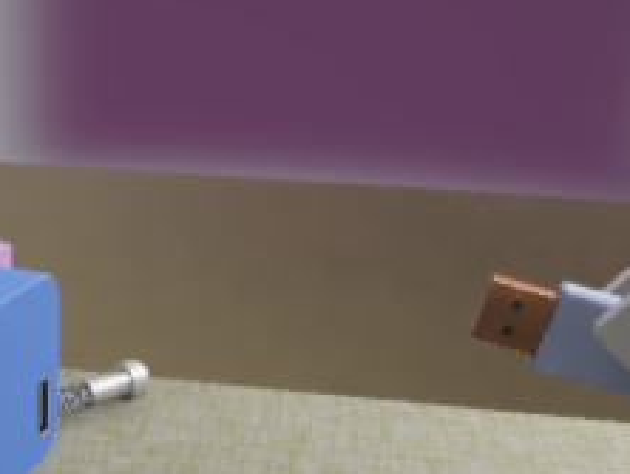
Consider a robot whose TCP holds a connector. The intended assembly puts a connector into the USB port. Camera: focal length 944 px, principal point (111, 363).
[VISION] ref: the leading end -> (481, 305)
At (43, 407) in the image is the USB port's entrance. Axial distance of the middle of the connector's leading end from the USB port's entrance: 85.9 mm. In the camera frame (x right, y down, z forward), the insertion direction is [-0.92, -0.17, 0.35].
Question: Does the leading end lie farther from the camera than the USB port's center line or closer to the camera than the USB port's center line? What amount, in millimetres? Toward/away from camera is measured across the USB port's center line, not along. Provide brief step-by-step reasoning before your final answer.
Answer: Leading end at (481, 305), USB port at (43, 407)
Gap along the axis ≈ 85.9 mm
Pushed straight in, it lands at (74, 247)
Its miss has a component of 3.6 px farther from the camera
Scale that way ≈ 1.83 px/mm
Offset = 3.6 / 1.83 = 2.0 mm
So: Farther, 2.0 mm
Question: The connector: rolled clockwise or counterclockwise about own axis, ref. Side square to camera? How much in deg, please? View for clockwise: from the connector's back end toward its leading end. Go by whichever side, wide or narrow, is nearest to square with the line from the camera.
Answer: Counterclockwise, 16 degrees
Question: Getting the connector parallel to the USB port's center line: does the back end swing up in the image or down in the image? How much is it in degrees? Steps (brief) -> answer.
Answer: Leading end at (481, 305)
10 mm back along its center line: (535, 321)
If it were straight, that would be at (537, 314)
The difference has a component of 7.3 px down in the image
At about 5.32 px/mm, that's 7.3 / 5.32 = 1.4 mm
Its back end leans asin(1.4 / 10) = 8° that way, so its leading end points up in the image
So: Up, 8 degrees
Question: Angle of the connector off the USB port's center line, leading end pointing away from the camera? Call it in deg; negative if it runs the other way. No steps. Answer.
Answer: -6
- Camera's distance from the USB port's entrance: 21.1 cm
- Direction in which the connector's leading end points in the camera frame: [-0.92, -0.31, 0.25]
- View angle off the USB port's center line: 66 degrees
